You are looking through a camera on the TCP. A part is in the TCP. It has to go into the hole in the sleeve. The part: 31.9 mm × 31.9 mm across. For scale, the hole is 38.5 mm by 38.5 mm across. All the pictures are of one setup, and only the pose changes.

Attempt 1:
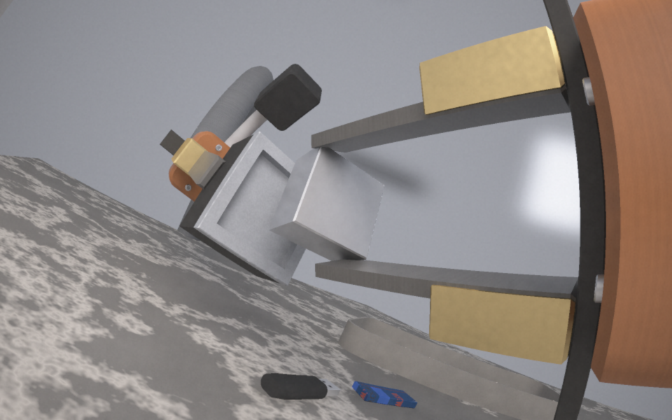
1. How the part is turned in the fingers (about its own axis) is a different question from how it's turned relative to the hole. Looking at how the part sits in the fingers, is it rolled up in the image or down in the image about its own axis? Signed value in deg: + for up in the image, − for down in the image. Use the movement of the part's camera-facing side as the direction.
29
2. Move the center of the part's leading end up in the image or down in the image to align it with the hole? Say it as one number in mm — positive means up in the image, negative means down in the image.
1.4
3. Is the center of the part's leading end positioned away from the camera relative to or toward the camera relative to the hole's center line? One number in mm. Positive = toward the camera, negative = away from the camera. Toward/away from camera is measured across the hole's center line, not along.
-8.2

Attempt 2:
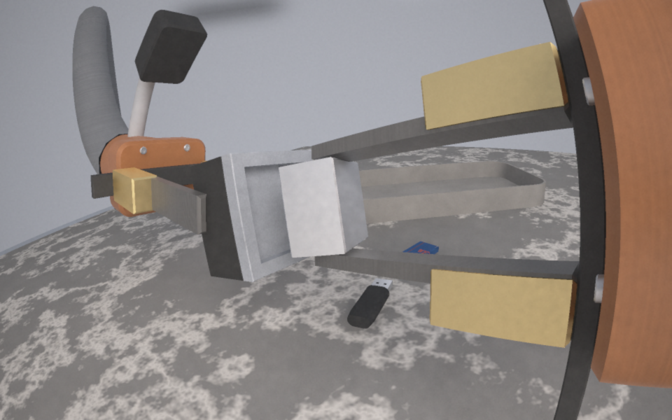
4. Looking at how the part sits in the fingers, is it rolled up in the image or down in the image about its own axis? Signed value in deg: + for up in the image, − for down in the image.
-5
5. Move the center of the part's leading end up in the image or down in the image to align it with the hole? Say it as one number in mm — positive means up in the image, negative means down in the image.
1.2
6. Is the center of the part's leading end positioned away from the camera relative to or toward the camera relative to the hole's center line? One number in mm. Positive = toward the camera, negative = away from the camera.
4.7

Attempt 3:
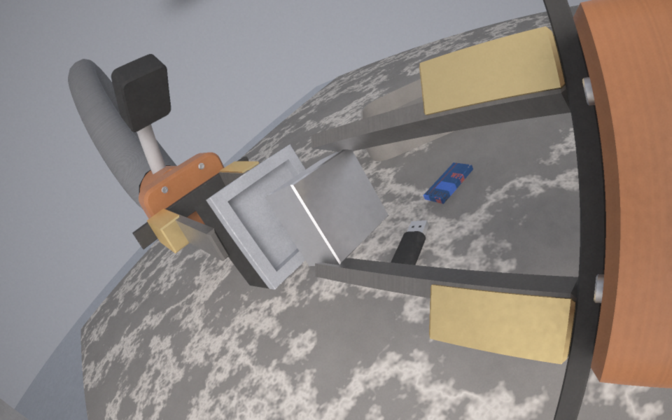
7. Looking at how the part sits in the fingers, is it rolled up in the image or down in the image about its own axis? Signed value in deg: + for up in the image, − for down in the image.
-30
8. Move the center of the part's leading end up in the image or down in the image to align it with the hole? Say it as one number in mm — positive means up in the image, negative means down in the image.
2.5
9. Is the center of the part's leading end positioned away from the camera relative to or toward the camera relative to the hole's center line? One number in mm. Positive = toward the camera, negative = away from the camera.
-1.1

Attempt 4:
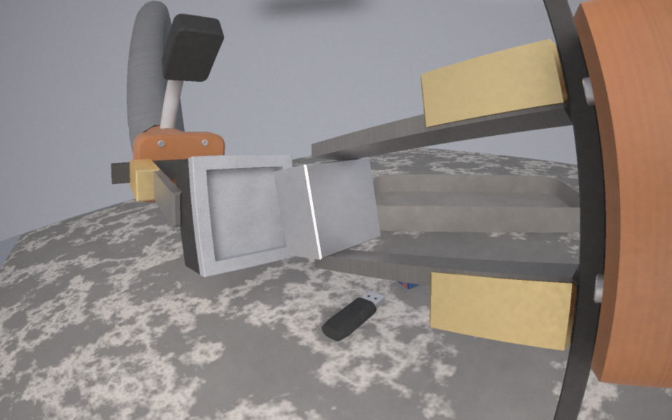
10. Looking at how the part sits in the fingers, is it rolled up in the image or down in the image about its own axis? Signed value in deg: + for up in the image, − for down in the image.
-10
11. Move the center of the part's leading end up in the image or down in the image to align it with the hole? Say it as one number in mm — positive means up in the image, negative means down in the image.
-2.4
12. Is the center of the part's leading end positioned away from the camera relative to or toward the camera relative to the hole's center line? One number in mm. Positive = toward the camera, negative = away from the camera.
-15.0

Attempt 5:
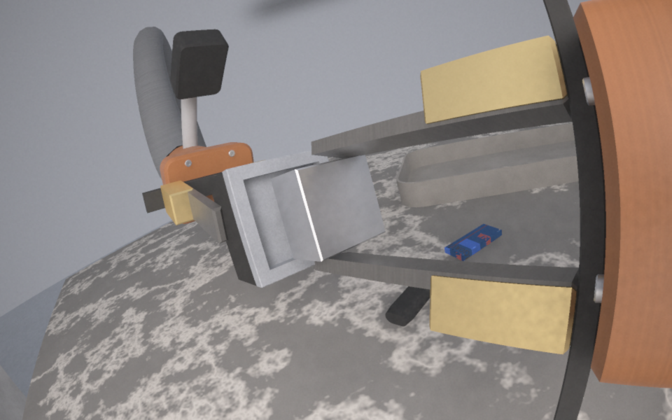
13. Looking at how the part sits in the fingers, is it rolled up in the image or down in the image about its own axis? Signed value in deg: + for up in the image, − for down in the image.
-15
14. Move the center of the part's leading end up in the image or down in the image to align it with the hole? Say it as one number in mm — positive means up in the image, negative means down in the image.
-0.5
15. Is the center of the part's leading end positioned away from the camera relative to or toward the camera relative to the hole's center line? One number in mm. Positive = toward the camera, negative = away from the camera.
-2.8

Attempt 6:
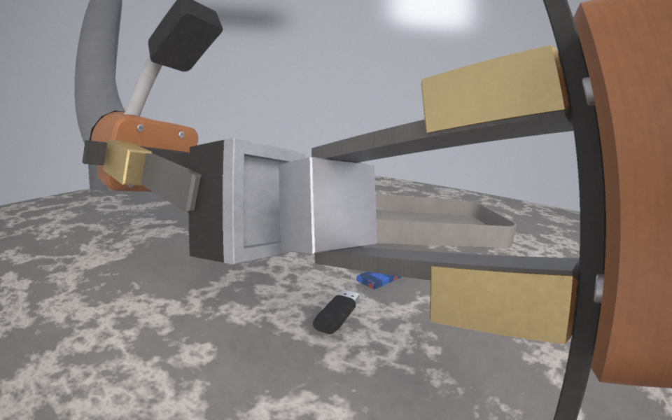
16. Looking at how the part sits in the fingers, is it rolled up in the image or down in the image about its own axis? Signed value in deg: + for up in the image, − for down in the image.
0
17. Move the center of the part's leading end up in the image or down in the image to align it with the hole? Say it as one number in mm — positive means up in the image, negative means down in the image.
2.2
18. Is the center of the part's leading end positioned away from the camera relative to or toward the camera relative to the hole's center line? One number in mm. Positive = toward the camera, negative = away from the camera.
2.1

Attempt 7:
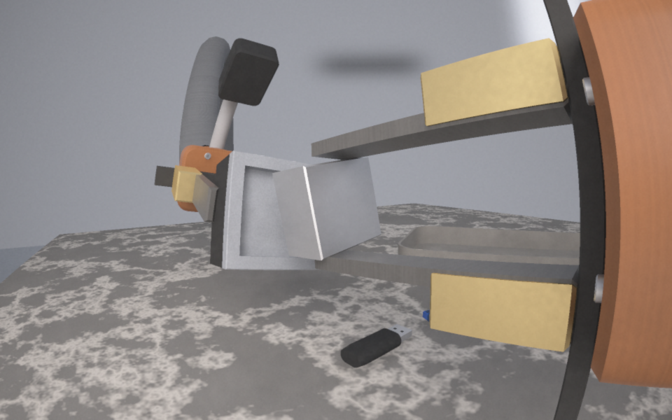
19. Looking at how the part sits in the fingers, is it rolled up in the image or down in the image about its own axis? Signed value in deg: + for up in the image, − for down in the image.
-11
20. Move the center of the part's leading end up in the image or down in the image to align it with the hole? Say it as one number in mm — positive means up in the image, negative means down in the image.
-1.3
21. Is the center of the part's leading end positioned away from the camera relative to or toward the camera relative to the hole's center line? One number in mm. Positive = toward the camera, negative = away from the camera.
-5.1

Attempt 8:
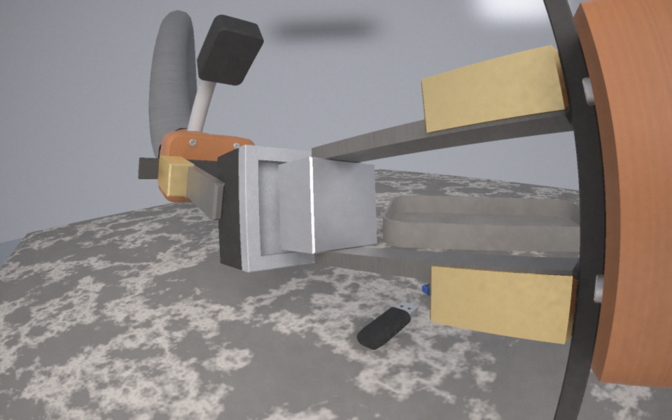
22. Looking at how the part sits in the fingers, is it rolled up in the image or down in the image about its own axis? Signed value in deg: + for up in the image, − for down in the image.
0
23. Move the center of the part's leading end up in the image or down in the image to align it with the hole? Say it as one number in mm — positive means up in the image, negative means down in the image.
0.0
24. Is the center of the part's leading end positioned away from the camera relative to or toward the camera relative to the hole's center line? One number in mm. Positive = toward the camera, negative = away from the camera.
0.0
